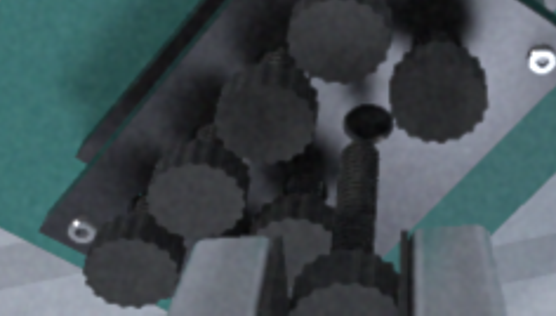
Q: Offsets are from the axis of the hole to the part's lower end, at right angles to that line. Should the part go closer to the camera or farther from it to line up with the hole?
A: Farther
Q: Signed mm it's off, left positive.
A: 0.8 mm
